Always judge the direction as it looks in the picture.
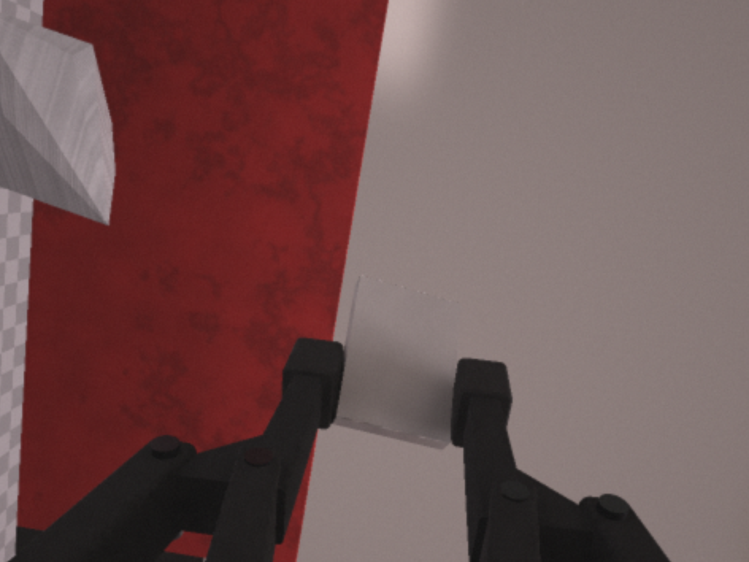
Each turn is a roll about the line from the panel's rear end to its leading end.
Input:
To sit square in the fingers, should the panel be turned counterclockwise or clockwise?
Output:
counterclockwise
